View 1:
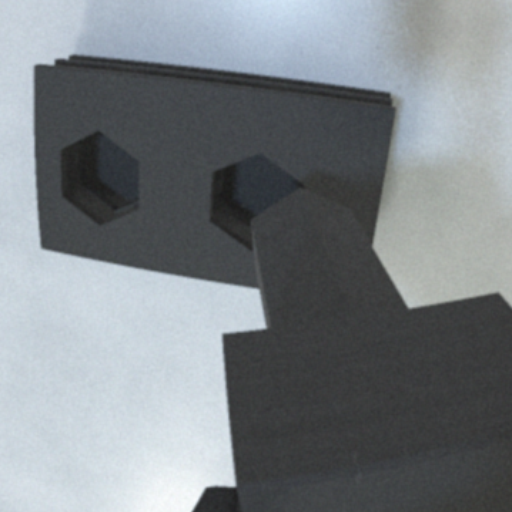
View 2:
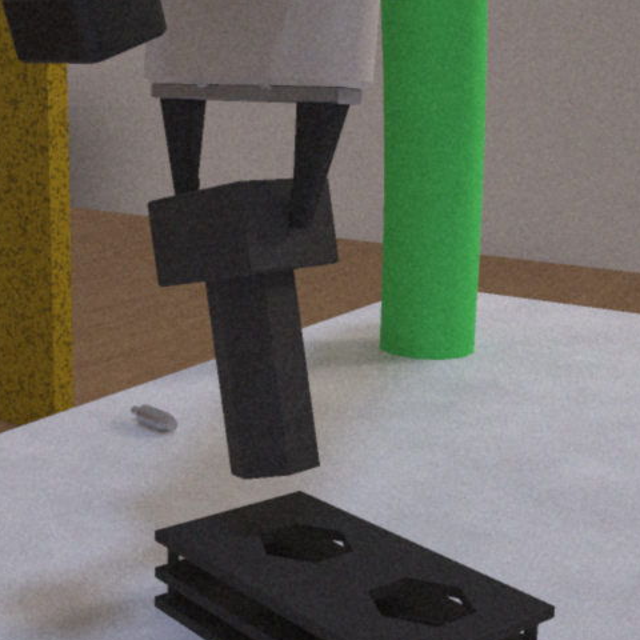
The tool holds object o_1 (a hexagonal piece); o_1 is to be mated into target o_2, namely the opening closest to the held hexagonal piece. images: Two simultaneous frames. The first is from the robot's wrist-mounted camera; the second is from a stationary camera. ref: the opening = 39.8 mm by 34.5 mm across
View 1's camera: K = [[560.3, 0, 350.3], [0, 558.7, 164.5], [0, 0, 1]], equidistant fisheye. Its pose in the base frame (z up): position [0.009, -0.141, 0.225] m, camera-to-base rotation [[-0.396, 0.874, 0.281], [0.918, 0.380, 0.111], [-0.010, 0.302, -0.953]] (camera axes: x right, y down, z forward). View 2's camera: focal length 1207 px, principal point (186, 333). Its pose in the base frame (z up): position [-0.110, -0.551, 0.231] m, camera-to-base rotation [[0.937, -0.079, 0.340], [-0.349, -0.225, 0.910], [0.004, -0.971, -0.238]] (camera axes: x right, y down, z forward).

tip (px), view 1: (302, 240)
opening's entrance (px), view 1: (255, 203)
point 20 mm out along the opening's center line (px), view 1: (245, 225)
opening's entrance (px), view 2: (305, 542)
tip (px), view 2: (275, 470)
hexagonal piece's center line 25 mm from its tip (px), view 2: (267, 409)
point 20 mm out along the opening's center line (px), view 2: (306, 495)
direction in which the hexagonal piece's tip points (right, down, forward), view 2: [0.14, 0.99, 0.03]
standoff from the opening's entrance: 25 mm
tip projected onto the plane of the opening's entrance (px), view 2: (273, 526)
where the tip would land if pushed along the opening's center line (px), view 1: (308, 211)
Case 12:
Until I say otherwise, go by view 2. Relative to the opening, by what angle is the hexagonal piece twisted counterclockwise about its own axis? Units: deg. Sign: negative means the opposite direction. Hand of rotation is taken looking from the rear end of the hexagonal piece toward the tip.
9
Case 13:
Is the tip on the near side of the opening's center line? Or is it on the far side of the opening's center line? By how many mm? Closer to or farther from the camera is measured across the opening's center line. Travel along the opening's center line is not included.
15 mm to the far side
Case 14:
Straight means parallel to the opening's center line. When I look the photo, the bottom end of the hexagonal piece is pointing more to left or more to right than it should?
right
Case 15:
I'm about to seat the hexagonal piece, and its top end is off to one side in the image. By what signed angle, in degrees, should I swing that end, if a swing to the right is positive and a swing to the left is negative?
9°
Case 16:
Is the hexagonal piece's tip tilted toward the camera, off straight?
Yes.
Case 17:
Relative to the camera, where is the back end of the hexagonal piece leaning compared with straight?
Away from the camera
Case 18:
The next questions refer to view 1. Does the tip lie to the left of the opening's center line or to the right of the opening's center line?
right
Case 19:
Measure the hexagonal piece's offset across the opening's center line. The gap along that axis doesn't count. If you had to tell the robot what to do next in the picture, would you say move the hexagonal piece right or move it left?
I'd say move it left.
